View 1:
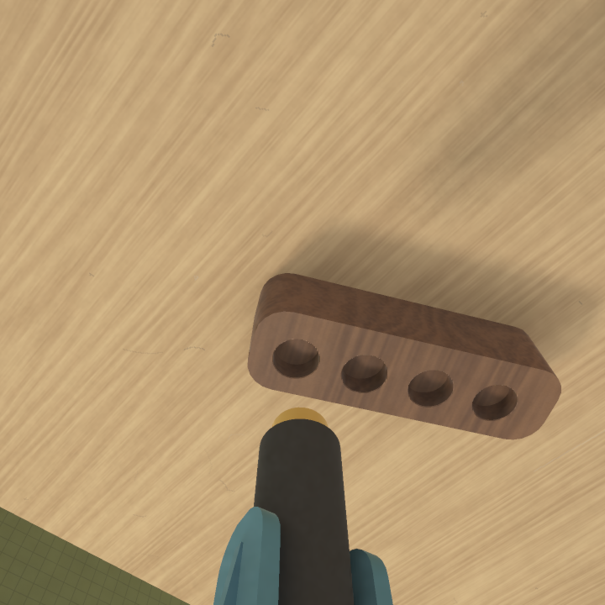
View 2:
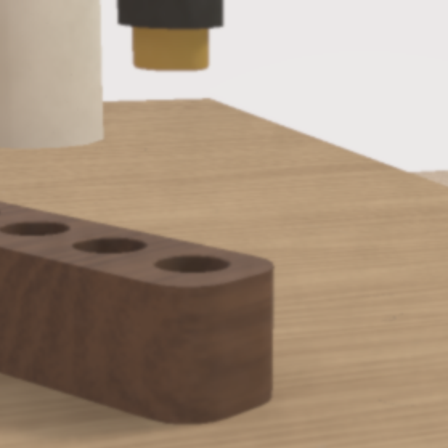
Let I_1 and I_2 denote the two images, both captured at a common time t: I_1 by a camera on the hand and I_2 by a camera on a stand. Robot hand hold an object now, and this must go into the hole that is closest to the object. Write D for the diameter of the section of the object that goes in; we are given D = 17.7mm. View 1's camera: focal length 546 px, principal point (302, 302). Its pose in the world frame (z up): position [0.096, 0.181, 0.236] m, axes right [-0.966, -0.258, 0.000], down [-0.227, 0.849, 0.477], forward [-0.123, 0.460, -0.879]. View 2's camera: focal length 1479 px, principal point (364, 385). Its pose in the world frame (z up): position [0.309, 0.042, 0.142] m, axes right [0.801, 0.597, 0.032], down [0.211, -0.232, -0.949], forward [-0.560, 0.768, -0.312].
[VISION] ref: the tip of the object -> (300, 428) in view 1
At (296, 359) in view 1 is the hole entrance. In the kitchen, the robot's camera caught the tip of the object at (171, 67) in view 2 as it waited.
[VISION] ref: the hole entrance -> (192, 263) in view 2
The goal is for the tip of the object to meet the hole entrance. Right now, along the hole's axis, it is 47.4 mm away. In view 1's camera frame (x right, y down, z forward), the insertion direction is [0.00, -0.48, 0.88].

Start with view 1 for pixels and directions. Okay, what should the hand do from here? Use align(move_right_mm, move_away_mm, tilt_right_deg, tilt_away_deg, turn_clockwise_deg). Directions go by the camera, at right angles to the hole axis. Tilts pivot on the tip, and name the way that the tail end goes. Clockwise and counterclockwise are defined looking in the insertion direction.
align(-1.7, 6.4, 0, 0, 0)

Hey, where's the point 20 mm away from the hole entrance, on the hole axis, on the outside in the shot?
(295, 390)

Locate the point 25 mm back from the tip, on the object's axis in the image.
(299, 490)

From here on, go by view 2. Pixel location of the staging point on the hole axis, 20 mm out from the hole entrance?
(191, 182)

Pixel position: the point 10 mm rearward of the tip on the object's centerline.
(170, 23)

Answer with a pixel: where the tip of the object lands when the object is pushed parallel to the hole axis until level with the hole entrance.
(172, 268)

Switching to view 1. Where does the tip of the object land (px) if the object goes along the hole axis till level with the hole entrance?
(300, 345)
